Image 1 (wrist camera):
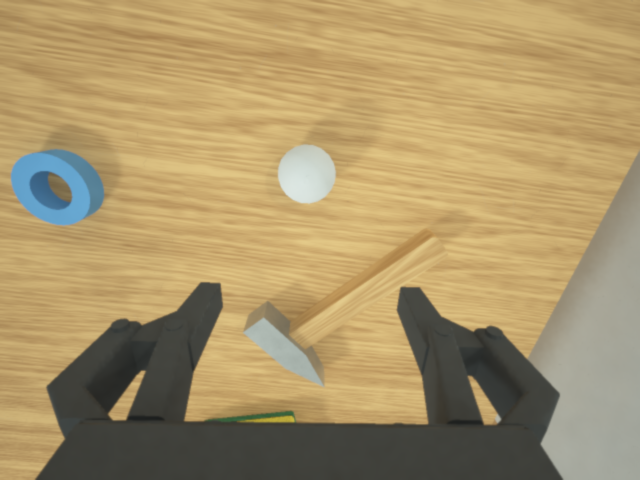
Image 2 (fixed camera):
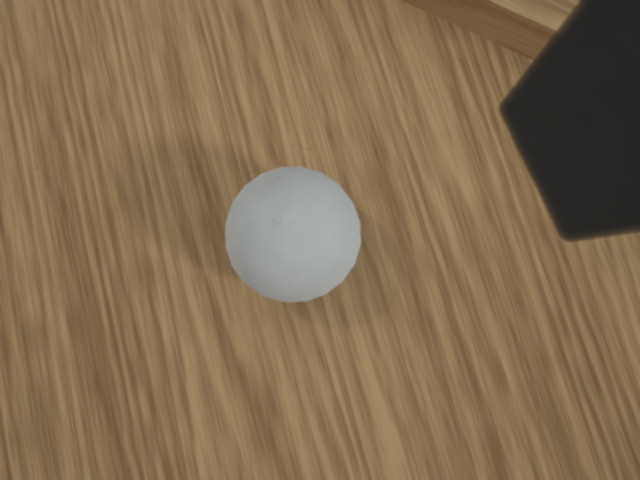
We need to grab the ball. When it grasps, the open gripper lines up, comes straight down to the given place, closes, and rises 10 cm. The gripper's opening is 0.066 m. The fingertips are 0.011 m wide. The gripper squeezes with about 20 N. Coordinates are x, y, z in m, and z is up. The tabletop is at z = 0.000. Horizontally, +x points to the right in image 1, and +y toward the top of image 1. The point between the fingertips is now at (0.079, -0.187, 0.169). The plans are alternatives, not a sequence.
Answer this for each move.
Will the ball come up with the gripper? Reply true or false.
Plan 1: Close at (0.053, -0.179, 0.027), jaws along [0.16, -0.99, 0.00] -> false
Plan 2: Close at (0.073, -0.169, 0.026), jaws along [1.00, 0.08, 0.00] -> true
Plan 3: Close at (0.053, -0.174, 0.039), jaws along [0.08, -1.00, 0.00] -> false
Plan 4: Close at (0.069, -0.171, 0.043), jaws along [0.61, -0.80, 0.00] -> false
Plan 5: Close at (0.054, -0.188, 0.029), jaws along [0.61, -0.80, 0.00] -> false
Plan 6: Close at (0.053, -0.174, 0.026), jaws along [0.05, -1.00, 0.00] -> false
